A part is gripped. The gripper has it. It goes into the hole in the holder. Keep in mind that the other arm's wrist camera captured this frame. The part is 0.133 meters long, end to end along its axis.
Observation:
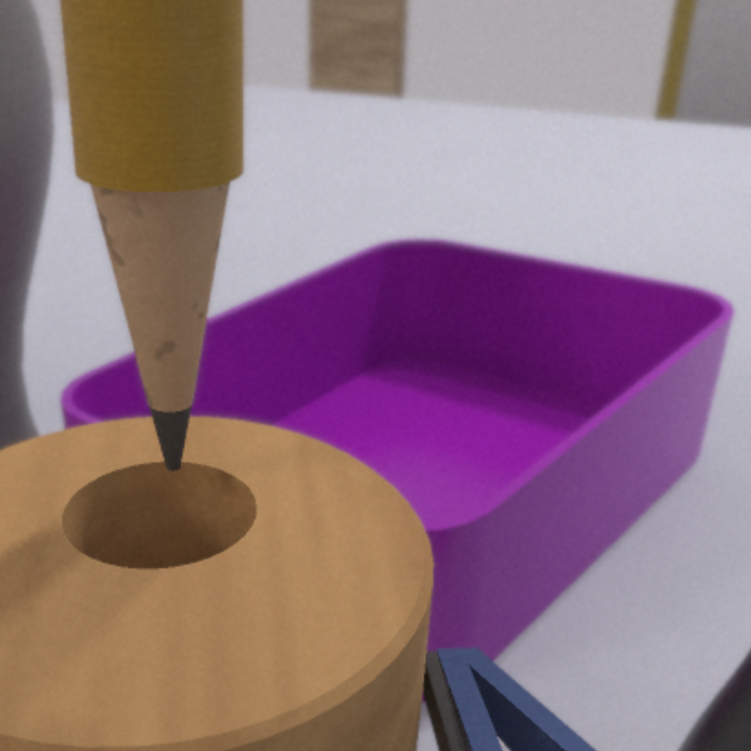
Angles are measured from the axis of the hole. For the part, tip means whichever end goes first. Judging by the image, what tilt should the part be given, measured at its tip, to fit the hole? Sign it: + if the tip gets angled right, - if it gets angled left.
2°

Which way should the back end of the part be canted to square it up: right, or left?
It should be canted left.

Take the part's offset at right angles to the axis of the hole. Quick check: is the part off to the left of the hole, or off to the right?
It's off to the right.

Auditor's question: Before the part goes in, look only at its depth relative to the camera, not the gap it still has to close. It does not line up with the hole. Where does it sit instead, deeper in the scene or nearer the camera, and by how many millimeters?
Deeper in the scene, 5.5 mm

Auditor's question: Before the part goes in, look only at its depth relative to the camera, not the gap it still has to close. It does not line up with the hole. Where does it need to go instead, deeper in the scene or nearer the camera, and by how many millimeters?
Nearer the camera, 5.5 mm

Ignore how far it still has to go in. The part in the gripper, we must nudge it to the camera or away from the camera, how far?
To the camera, 5.5 mm.

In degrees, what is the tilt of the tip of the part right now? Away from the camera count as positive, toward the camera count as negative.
-3°
